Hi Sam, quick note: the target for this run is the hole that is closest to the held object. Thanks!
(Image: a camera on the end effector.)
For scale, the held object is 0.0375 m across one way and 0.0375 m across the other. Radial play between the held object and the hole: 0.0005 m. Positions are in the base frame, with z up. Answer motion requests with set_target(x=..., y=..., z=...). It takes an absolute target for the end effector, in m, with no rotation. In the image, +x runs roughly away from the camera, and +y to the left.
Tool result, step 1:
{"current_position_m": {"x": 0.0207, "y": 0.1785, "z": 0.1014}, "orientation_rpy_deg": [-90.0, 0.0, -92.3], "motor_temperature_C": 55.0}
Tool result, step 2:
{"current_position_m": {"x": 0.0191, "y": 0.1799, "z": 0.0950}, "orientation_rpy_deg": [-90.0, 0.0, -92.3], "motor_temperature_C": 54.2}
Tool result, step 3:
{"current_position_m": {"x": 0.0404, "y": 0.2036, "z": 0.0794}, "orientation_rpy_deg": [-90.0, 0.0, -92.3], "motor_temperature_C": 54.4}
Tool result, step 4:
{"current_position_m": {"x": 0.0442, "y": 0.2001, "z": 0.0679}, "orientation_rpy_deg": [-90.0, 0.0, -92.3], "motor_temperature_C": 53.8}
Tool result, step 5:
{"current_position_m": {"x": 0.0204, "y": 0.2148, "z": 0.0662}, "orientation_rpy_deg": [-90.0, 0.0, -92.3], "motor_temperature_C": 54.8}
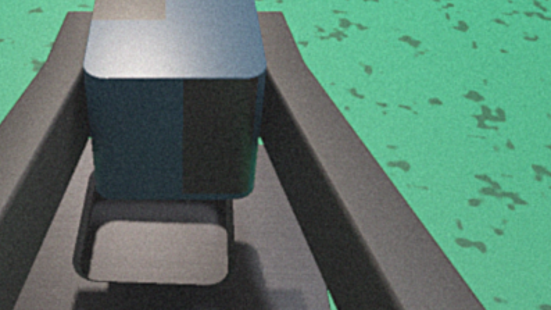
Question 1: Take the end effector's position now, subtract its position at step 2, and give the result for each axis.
{"x": 0.0013, "y": 0.0349, "z": -0.0288}
